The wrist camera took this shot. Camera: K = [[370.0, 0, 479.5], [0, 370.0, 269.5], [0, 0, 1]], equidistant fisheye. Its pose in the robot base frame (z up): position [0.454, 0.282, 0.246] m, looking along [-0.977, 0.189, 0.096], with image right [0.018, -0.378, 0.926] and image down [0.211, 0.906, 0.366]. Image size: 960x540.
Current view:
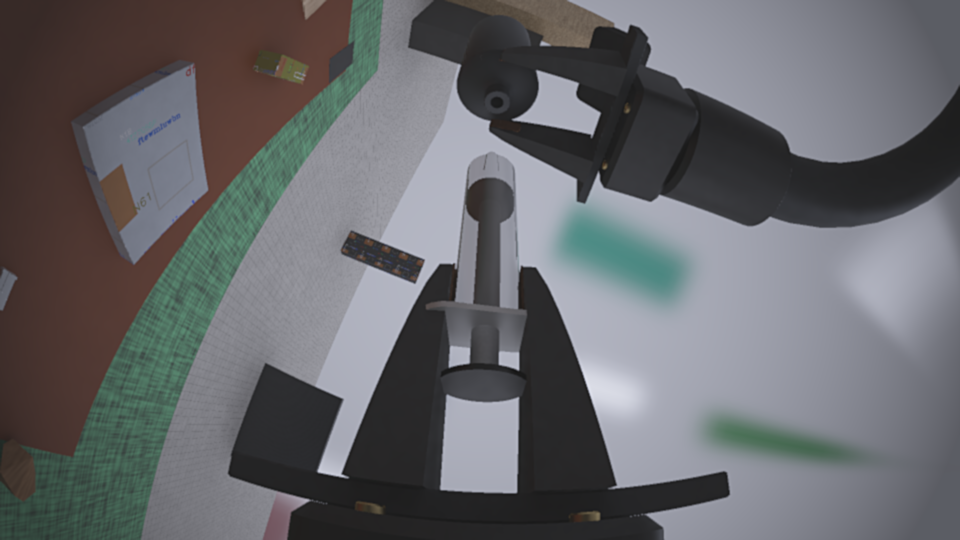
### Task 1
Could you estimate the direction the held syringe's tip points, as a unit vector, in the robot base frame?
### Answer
[-0.78, -0.60, -0.19]
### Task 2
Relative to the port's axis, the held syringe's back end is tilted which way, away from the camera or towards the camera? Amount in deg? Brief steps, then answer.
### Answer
Tip at (491, 156)
50 mm back along its center line: (488, 250)
If it were straight, that would be at (486, 251)
The difference has a component of 1.0 px towards the camera
At about 2.23 px/mm, that's 1.0 / 2.23 = 0.4 mm
Its back end leans asin(0.4 / 50) = 0° that way
So: 0°
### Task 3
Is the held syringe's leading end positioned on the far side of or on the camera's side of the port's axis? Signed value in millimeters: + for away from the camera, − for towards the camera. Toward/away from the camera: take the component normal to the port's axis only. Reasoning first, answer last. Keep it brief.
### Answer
Tip at (491, 156), port at (496, 102)
Gap along the axis ≈ 48.9 mm
Pushed straight in, it lands at (494, 103)
Its miss has a component of 0.7 px away from the camera
Scale that way ≈ 1.75 px/mm
Offset = 0.7 / 1.75 = 0.4 mm
So: 0.4
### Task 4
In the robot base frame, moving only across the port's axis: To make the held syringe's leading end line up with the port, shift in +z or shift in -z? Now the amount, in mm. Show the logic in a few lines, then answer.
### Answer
Move right ≈ 1.1 mm, along [0.05, -0.33, 0.94]
Move away from the camera ≈ -0.4 mm, along [-0.63, 0.72, 0.28]
z: 1.1 × 0.94 + -0.4 × 0.28 = 0.9 mm
So: +z, 0.9 mm
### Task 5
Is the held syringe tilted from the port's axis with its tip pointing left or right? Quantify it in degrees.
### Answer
Left, 1°
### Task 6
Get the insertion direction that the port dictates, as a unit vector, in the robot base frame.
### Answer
[-0.77, -0.61, -0.18]
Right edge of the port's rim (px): (503, 102)
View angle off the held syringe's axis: 33°
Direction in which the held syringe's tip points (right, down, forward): [0.04, -0.78, 0.63]
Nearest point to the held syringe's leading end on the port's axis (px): (494, 155)
